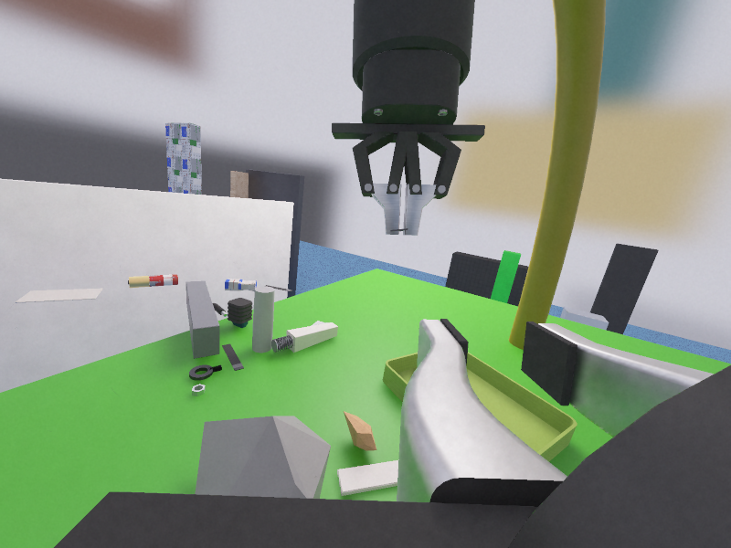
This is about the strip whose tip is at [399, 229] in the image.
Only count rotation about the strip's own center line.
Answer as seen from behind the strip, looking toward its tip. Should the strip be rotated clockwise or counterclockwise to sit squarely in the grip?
Counterclockwise
